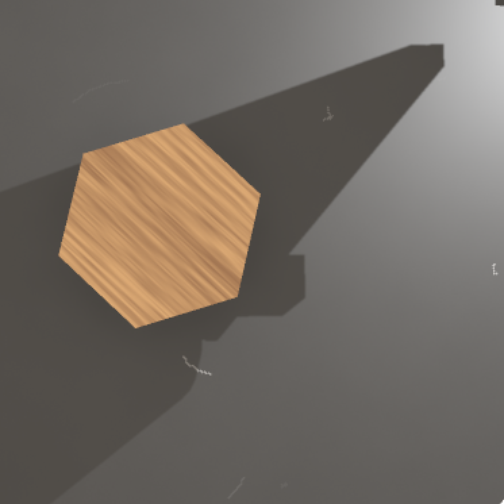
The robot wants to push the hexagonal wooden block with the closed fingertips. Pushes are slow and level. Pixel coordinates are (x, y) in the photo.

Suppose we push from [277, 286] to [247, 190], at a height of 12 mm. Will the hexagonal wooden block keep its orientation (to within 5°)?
No.
